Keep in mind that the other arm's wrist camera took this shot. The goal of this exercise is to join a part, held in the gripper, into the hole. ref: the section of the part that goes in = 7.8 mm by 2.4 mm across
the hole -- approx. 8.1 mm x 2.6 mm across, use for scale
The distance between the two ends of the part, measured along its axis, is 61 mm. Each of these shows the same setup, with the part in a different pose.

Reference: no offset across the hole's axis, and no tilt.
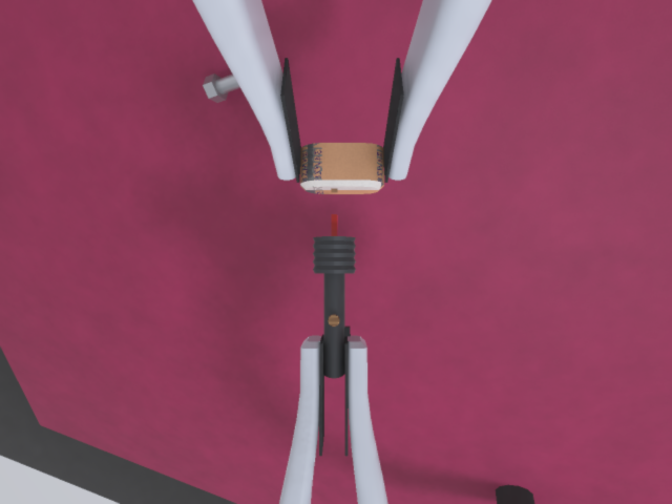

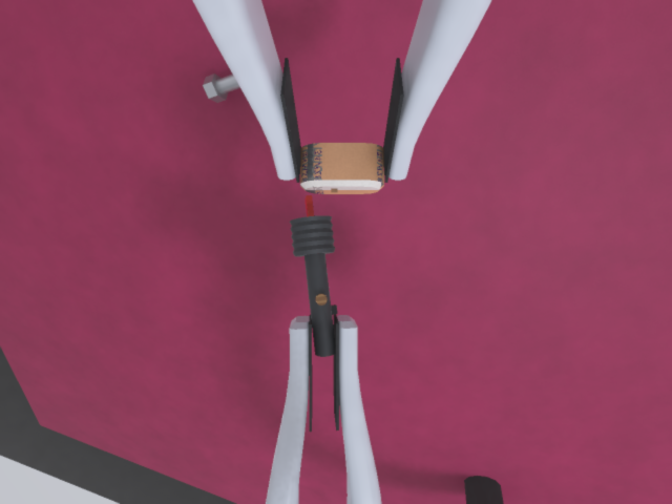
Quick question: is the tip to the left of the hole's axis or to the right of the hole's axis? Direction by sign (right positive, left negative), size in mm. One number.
-10.3
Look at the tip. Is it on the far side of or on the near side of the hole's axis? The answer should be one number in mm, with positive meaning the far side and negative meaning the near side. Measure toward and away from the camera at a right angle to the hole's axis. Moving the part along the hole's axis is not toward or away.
0.8
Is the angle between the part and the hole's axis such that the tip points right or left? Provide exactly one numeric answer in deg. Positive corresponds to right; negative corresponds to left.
-7
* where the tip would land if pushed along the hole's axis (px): [308, 190]
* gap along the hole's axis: 2.6 mm

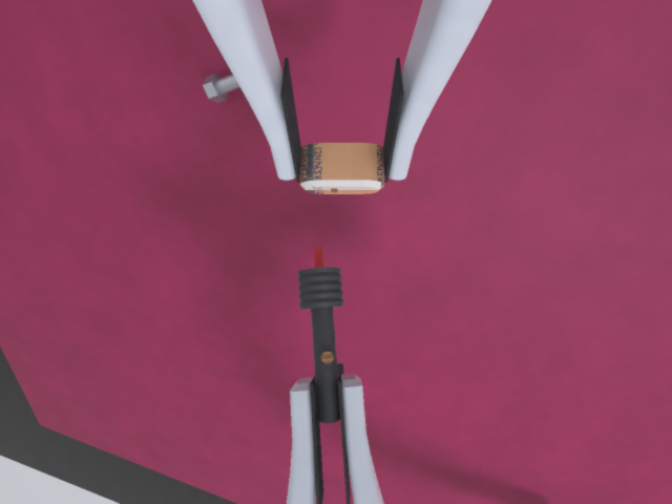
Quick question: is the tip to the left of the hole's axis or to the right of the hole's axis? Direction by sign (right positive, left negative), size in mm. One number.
-6.4
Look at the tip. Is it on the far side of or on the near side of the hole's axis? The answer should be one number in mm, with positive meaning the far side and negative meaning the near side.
-2.4
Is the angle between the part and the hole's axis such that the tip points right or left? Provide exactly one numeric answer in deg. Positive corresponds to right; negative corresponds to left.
-4
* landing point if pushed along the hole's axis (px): [318, 189]
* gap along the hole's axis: 22.9 mm

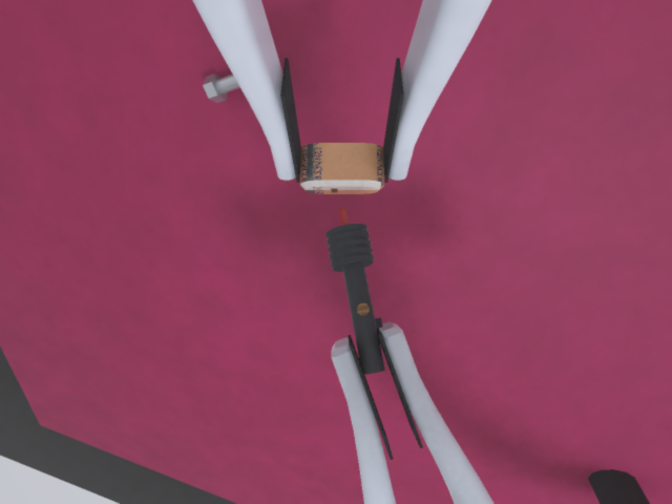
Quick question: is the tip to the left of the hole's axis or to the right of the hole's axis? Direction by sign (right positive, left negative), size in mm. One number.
3.2
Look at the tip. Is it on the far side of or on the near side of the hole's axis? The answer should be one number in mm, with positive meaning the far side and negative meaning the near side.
0.1
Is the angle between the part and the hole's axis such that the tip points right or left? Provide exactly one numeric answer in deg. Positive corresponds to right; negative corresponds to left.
-10
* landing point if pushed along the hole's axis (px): [342, 190]
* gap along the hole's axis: 8.0 mm

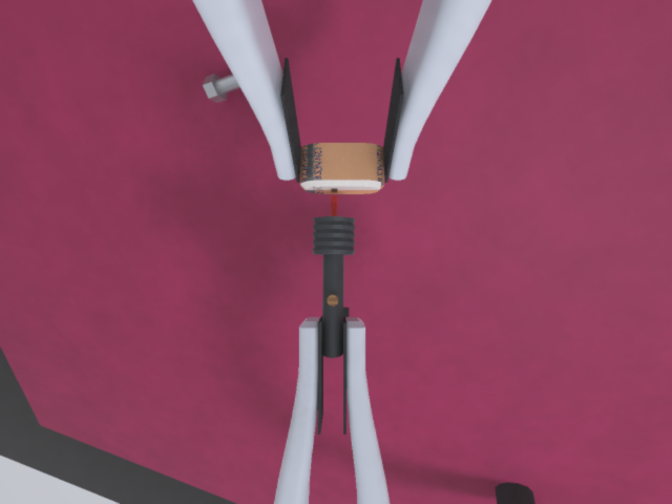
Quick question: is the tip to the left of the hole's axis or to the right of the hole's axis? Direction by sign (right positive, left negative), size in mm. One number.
0.0
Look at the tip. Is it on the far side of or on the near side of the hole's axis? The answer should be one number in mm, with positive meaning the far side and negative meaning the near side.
0.0
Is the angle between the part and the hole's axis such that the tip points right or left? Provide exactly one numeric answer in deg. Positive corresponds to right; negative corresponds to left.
1
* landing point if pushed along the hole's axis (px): [334, 190]
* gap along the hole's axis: 2.5 mm
